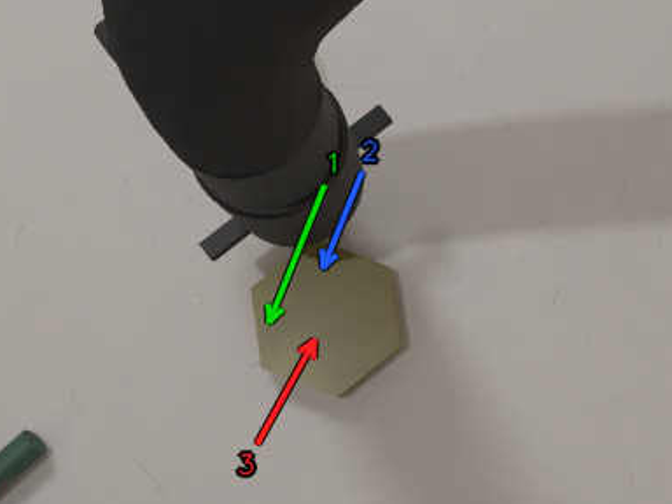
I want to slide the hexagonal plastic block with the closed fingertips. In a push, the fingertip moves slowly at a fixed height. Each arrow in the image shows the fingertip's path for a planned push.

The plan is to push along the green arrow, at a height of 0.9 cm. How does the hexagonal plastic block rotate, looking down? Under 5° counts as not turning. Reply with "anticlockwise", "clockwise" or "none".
anticlockwise
